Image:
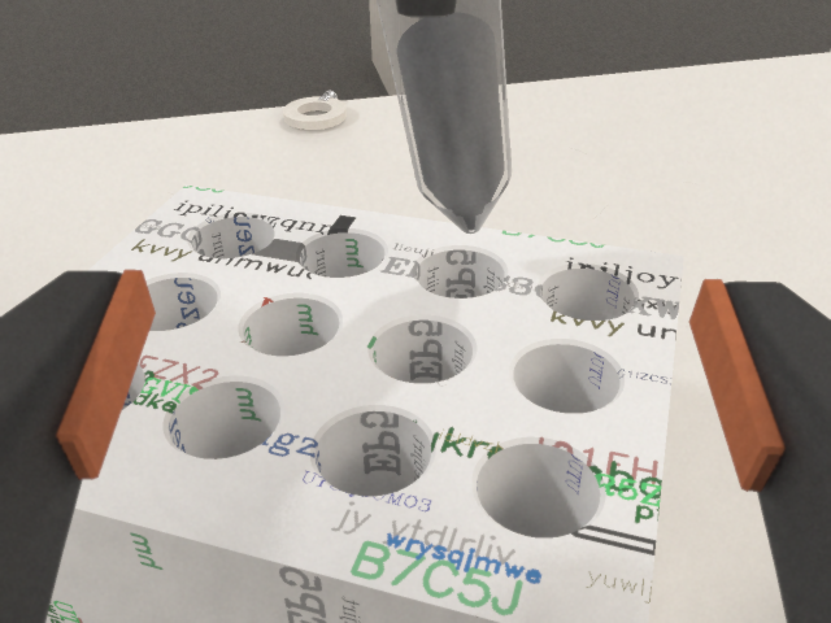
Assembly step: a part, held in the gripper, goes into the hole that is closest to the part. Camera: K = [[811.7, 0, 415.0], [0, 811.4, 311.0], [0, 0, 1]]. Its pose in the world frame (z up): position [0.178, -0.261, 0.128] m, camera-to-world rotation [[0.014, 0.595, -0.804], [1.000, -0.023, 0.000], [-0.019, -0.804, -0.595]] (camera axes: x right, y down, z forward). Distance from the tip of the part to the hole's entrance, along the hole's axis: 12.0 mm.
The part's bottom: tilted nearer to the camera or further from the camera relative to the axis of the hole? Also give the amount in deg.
22° further

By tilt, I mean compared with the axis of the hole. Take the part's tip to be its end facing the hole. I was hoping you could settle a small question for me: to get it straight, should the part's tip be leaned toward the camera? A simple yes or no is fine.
Yes

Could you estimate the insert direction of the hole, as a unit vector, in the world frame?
[0.00, 0.00, -1.00]
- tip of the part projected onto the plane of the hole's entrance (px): [469, 270]
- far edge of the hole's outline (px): [460, 247]
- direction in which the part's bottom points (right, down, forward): [0.14, 0.52, 0.84]

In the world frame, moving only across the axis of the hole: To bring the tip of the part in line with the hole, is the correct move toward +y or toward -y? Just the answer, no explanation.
-y

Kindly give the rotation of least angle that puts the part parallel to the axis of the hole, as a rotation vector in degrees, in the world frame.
[-8, -22, 0]
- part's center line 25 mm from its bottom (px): [459, 146]

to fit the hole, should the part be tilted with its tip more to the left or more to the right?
left
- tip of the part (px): [470, 225]
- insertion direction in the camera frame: [0.02, 0.80, 0.59]
